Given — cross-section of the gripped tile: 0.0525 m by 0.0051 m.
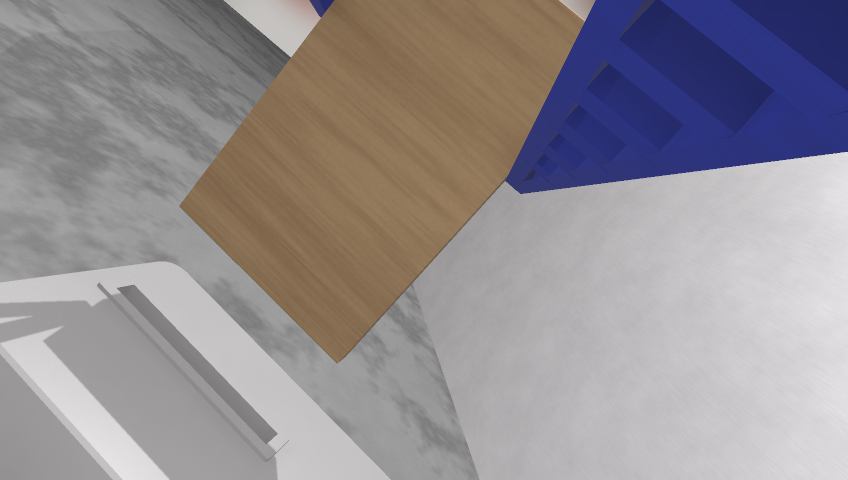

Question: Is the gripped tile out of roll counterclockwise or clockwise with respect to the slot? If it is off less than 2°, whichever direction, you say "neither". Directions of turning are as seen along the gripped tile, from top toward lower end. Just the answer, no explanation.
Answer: neither

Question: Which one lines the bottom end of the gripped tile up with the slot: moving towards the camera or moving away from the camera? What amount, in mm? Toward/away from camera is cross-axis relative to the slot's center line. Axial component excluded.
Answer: Towards, 0.1 mm
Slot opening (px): [196, 360]
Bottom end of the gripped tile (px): [261, 281]
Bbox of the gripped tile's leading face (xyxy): [178, 206, 345, 364]
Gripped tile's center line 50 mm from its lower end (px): [399, 114]
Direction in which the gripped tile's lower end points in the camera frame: [-0.66, 0.73, 0.17]
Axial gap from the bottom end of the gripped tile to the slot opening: 26.6 mm
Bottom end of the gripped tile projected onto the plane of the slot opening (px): [196, 360]
